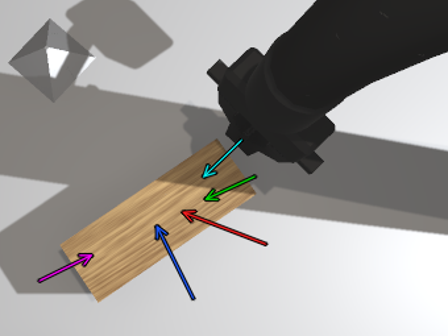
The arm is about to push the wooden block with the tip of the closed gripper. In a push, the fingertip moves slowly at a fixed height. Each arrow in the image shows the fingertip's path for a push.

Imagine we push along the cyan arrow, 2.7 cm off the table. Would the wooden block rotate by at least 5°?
No
